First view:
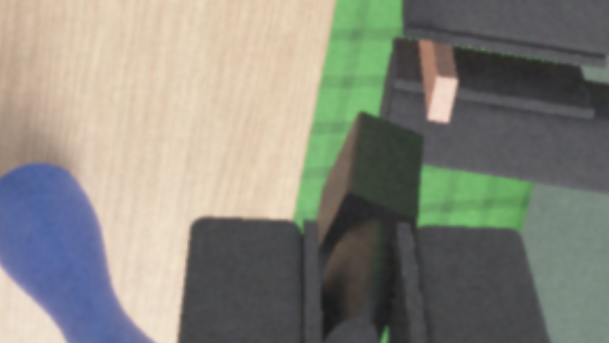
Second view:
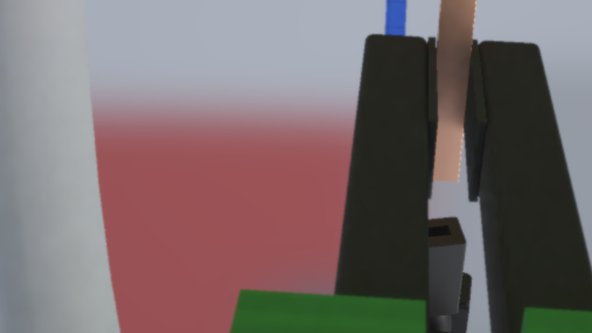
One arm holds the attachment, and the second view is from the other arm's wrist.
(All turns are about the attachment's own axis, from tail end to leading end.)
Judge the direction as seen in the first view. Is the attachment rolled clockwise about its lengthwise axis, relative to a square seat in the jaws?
yes
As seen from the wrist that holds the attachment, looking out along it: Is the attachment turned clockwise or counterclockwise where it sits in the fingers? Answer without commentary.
clockwise
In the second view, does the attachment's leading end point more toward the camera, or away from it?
toward
